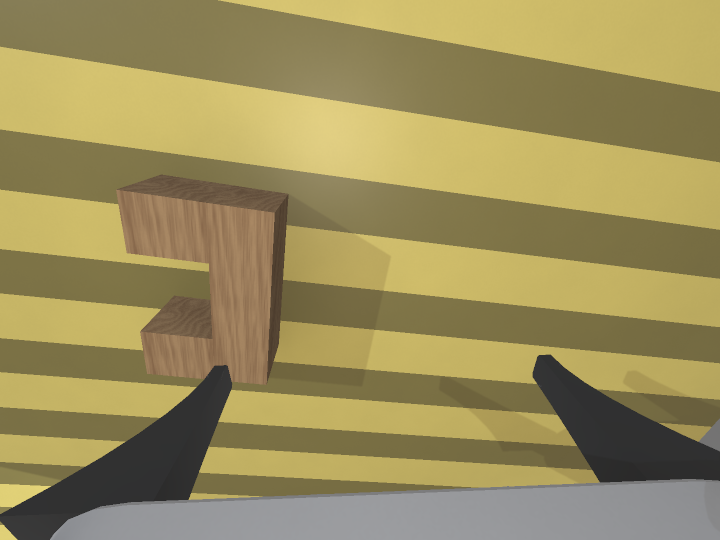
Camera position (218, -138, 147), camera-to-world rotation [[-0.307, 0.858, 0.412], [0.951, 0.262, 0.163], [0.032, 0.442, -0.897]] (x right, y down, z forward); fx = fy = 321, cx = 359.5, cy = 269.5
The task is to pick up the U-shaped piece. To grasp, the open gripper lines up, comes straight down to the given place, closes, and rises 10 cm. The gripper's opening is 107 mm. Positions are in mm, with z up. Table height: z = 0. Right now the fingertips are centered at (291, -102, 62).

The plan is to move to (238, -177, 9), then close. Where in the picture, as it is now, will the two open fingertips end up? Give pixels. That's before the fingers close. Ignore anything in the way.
(96, 135) and (372, 130)

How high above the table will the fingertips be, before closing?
9 mm

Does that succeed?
No

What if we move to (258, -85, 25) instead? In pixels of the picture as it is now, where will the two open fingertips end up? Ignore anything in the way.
(313, 259) and (566, 253)

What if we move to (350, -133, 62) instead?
(133, 464) and (395, 454)

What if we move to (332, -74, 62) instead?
(285, 460) and (541, 450)

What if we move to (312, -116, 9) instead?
(231, 324) and (438, 317)

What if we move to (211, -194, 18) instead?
(20, 31) and (354, 28)

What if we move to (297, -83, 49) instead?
(288, 370) and (551, 362)
